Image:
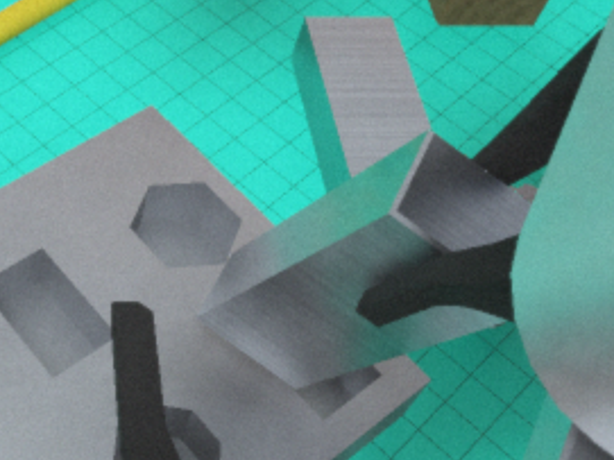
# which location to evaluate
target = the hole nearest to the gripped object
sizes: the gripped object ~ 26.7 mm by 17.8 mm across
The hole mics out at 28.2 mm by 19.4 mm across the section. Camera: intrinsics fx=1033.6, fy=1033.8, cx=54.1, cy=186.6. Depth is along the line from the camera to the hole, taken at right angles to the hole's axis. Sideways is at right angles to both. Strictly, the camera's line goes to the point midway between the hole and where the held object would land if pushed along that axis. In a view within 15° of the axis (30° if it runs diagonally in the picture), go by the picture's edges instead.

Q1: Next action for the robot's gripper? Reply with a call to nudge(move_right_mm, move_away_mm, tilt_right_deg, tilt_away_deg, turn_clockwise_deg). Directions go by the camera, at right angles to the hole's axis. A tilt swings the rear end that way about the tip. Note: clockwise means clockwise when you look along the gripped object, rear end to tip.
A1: nudge(12.1, 7.9, -19, 7, 24)

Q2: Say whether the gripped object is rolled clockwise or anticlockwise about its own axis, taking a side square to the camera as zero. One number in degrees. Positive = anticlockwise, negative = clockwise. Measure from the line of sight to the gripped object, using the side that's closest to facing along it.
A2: 32

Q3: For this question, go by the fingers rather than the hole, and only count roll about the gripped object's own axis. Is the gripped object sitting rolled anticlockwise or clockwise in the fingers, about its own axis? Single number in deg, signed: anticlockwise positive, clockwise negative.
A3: 0
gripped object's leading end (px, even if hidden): (261, 321)
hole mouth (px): (309, 351)
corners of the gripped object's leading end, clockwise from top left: (231, 258), (322, 324), (292, 385), (198, 317)
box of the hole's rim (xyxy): [237, 287, 382, 420]
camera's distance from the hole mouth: 24.9 cm
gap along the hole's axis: 14.7 mm
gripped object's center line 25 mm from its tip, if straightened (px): (289, 259)
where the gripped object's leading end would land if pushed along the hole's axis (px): (247, 352)
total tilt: 21 degrees
